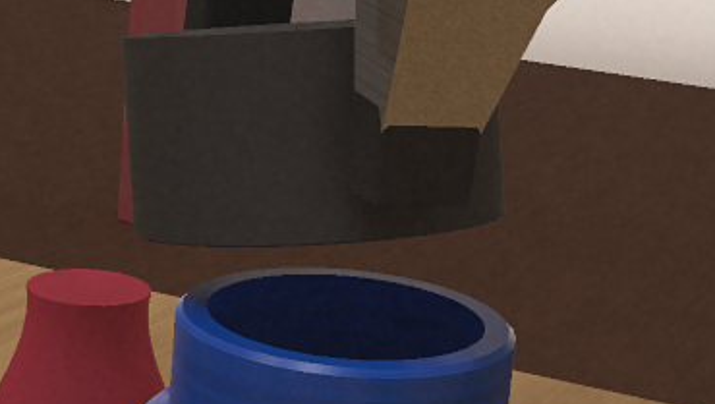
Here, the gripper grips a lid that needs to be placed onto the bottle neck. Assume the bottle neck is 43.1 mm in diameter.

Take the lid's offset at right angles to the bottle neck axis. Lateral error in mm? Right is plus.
-4 mm

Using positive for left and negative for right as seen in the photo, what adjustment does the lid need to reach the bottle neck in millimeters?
-4 mm

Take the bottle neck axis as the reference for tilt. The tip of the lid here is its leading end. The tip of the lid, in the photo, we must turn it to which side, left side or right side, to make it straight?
left

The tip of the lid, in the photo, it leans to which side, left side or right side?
right

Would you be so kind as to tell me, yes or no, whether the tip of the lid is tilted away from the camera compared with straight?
No

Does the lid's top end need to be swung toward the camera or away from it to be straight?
The top end needs to be swung toward the camera.

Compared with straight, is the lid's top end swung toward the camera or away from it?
The top end is swung away from the camera.

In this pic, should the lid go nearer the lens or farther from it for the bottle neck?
Nearer

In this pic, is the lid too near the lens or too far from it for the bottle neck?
Too far

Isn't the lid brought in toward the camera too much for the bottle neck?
No
